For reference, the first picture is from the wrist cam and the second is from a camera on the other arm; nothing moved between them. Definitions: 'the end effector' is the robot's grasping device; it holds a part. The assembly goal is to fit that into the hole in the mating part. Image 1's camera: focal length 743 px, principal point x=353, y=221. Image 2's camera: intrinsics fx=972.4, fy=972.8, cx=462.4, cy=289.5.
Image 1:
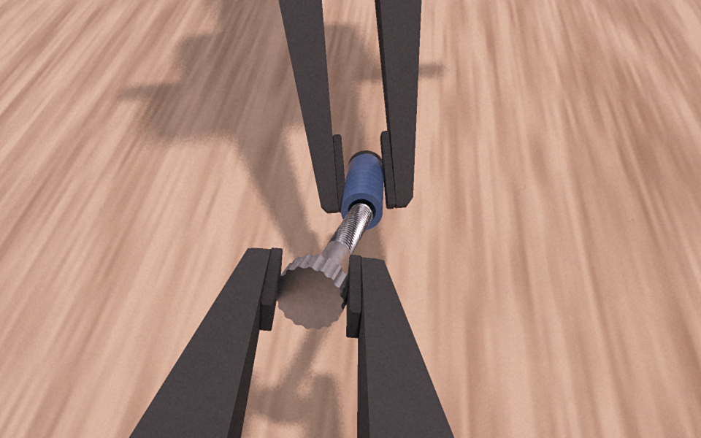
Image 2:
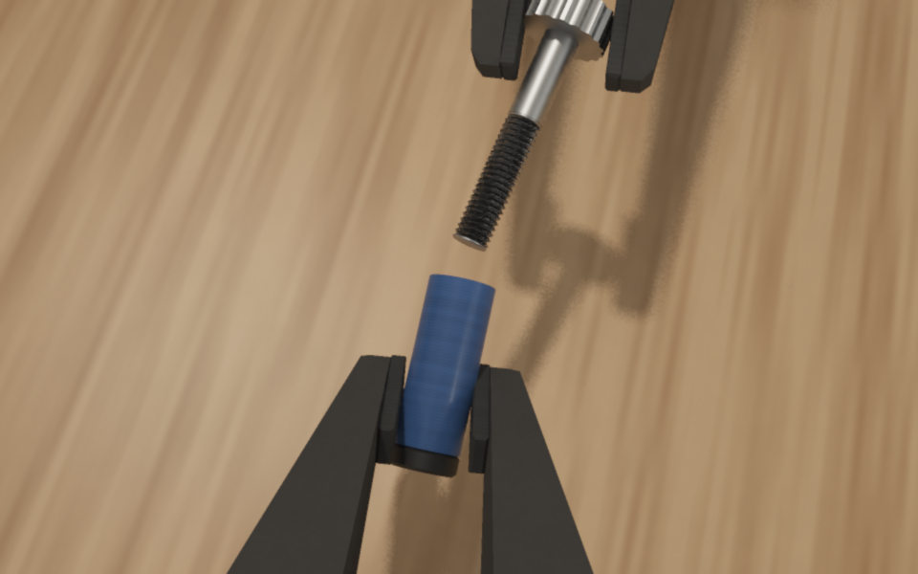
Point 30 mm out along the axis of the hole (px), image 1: x=355, y=272
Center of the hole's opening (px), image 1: x=361, y=211
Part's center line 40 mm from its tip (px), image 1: x=311, y=294
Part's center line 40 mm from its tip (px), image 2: x=571, y=17
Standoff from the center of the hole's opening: 5.9 mm
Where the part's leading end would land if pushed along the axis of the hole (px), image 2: x=461, y=280
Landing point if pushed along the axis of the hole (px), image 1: x=362, y=203
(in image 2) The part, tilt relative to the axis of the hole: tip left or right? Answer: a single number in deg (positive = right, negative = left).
-12
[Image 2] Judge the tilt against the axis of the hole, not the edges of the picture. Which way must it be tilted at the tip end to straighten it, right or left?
right
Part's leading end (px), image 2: x=468, y=244
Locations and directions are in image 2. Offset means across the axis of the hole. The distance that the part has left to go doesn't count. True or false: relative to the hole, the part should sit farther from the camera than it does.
True
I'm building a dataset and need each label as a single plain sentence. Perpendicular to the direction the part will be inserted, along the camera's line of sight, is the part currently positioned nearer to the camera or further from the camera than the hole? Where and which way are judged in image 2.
It is positioned nearer to the camera.
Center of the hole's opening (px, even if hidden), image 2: x=462, y=283
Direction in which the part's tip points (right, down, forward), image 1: [0.26, -0.41, 0.87]
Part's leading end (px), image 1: x=361, y=213
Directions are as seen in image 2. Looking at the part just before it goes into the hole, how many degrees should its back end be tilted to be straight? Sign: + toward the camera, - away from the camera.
-3°
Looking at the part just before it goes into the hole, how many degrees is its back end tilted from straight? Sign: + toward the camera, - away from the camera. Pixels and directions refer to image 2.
+3°
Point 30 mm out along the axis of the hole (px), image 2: x=501, y=103
